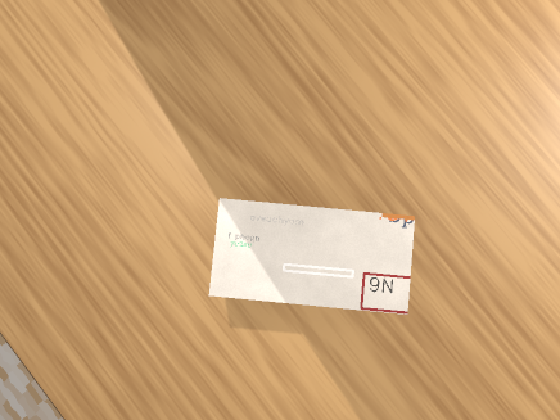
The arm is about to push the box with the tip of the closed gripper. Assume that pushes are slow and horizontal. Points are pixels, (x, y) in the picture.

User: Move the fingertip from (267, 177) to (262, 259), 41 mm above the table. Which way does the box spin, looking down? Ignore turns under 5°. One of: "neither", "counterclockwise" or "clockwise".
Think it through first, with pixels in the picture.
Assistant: In the picture, it goes mostly down.
The center of mass is at (312, 254).
The push's line passes left of the center of mass.
Pushing down, left of the center of mass, turns it counterclockwise.
Answer: counterclockwise
